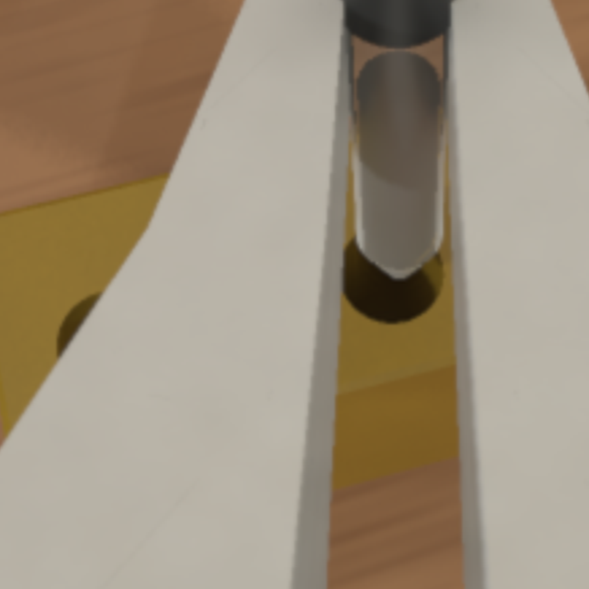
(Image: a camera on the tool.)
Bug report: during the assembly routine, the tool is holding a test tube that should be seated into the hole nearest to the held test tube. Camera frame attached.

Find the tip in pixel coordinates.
(399, 269)
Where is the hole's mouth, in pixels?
(391, 272)
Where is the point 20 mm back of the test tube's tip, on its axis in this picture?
(398, 160)
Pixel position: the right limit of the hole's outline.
(443, 282)
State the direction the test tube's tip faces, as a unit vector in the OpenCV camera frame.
[0.00, 0.60, 0.80]
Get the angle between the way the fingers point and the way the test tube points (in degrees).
64
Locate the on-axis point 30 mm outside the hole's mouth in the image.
(412, 162)
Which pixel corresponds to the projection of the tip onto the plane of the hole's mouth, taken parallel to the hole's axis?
(398, 277)
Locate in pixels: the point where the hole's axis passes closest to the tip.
(392, 264)
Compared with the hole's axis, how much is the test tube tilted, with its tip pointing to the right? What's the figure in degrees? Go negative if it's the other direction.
+6
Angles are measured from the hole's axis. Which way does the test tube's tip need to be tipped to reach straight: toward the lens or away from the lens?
Away from the lens, by 10°.
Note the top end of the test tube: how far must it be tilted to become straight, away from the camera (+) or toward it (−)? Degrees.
-10°
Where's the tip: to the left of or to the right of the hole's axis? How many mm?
1 mm right
